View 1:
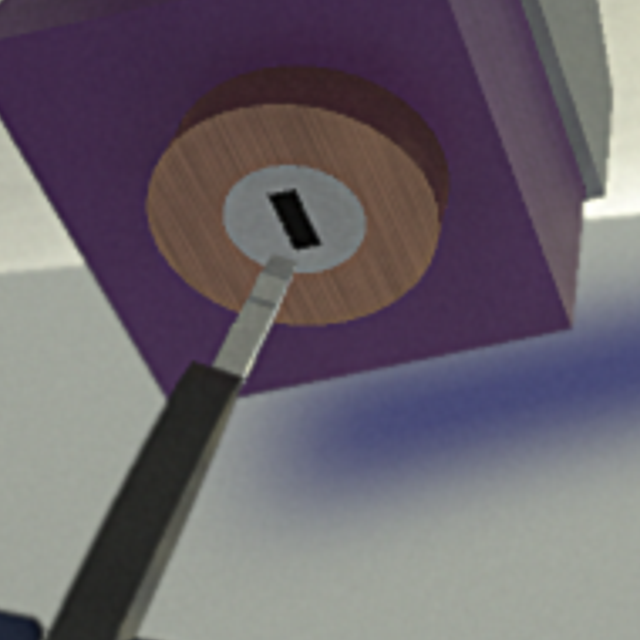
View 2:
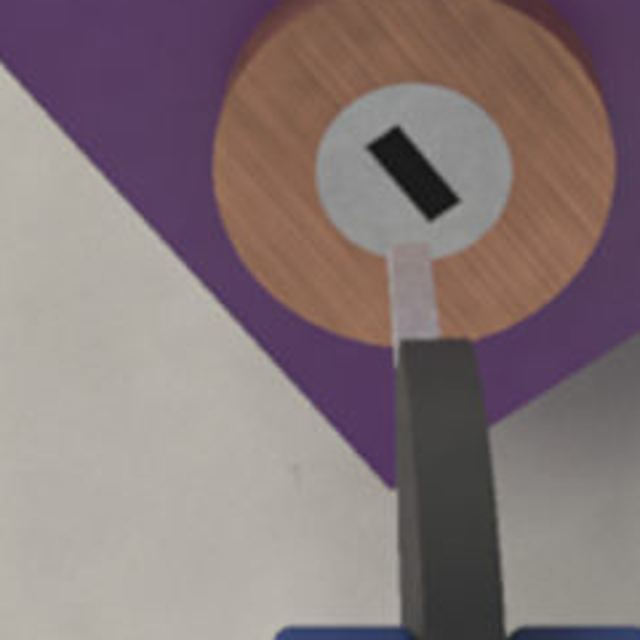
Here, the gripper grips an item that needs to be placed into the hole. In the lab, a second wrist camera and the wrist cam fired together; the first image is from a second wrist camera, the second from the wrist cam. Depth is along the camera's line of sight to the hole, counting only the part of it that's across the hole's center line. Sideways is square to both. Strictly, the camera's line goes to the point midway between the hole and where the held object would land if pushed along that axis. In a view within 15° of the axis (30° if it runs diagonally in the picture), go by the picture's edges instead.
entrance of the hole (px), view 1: (295, 220)
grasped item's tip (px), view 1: (281, 266)
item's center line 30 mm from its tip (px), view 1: (128, 574)
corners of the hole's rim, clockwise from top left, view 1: (266, 194), (295, 188), (322, 245), (294, 251)
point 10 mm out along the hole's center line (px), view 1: (262, 303)
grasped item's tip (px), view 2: (406, 260)
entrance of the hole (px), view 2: (413, 173)
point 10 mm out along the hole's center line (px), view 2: (412, 247)
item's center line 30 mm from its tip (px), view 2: (442, 608)
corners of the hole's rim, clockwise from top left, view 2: (363, 146), (397, 122), (463, 201), (429, 223)
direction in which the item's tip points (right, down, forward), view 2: [-0.06, -0.50, 0.87]
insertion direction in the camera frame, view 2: [0.01, -0.42, 0.91]
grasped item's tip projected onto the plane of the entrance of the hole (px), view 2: (408, 203)
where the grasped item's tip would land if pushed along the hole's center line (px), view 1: (305, 204)

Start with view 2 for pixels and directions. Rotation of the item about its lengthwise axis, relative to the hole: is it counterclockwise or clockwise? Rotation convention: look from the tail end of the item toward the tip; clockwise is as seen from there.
clockwise

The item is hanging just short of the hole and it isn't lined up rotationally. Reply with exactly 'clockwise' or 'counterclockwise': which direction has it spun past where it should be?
clockwise

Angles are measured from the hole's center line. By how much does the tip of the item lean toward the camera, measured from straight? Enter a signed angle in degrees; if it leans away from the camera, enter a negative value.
5.1°

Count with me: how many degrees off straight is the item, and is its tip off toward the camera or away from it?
5.1 degrees, toward the camera.

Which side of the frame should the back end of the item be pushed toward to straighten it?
Left

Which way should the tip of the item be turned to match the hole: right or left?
Right

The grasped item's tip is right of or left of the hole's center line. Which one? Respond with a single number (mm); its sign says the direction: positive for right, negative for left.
-0.3

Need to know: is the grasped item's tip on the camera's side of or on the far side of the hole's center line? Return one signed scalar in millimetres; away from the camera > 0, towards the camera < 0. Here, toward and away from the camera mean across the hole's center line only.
2.1

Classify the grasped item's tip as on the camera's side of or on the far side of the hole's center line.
far side

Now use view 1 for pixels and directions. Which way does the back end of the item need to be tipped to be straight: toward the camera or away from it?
The back end needs to be tipped away from the camera.

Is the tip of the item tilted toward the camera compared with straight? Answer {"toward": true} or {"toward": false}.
{"toward": false}
